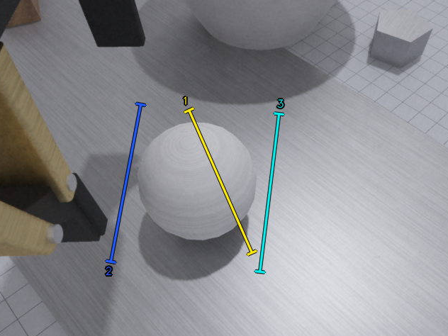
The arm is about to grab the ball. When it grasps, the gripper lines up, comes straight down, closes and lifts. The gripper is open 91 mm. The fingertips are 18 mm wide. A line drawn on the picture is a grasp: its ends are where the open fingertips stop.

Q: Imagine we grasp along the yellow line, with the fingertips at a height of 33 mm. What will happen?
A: It's held firmly, and lifts cleanly.
